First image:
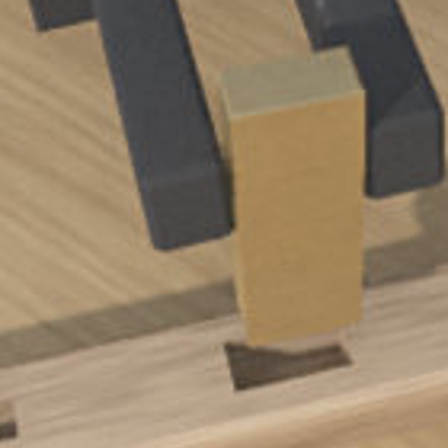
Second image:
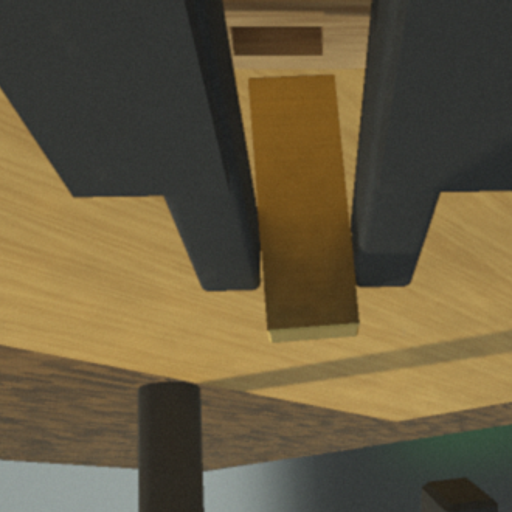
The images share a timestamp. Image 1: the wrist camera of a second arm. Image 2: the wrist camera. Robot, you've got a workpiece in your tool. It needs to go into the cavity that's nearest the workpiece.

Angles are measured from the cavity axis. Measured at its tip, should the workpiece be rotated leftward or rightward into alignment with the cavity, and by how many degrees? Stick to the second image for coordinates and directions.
Rightward, 2°

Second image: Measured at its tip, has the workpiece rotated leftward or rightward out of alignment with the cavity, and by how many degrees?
Leftward, 2°

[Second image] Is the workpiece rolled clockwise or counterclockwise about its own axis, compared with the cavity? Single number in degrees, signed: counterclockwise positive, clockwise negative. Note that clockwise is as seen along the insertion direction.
1
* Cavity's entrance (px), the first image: (287, 353)
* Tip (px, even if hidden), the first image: (299, 315)
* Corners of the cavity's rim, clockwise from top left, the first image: (222, 341), (338, 314), (353, 364), (235, 393)
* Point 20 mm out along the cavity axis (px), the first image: (280, 290)
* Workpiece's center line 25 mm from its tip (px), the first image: (296, 230)
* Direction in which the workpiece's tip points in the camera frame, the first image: [-0.02, 0.62, 0.79]
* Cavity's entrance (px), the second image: (277, 41)
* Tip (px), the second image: (291, 86)
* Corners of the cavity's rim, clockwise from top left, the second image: (229, 26), (323, 26), (322, 55), (233, 56)
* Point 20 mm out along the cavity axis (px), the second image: (281, 116)
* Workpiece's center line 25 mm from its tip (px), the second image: (300, 182)
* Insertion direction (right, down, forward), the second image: [-0.07, -0.97, 0.22]
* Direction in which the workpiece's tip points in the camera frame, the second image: [-0.10, -0.97, 0.21]
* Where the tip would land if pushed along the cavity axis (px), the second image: (289, 42)
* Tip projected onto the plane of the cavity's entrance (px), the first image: (303, 350)
